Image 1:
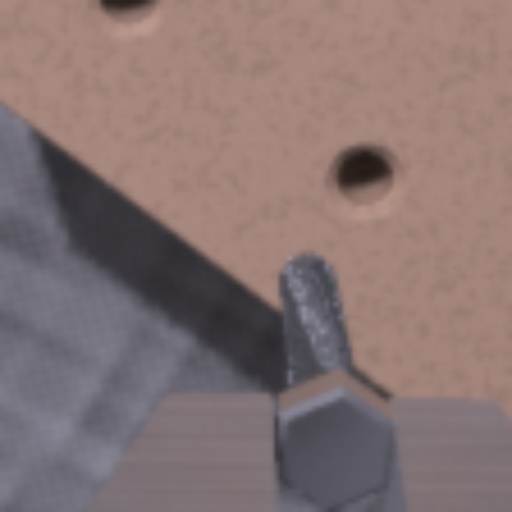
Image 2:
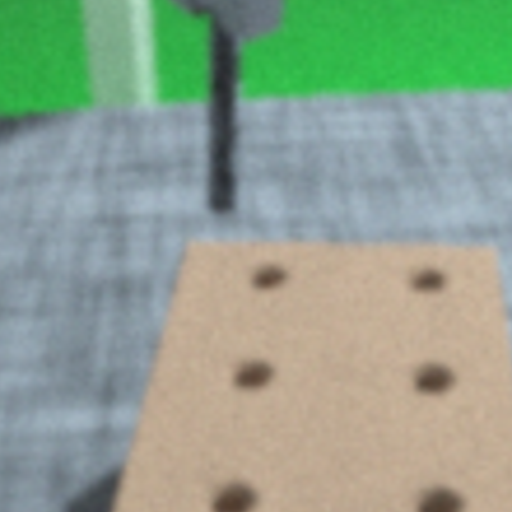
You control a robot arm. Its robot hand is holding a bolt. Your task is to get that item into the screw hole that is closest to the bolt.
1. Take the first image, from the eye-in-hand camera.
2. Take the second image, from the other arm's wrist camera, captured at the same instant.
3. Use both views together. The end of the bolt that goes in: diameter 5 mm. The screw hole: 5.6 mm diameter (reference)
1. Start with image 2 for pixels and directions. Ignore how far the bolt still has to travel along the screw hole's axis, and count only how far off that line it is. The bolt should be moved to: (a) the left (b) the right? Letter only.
b

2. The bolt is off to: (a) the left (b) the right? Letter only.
a

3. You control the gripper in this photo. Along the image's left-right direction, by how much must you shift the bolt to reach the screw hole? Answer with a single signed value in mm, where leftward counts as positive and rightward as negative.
-3 mm

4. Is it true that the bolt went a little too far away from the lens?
Yes

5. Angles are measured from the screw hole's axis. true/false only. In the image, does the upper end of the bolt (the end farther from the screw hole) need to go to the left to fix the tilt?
true

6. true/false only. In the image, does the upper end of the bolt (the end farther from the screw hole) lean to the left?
false

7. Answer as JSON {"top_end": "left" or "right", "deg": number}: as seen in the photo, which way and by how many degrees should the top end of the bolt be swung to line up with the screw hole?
{"top_end": "left", "deg": 3}
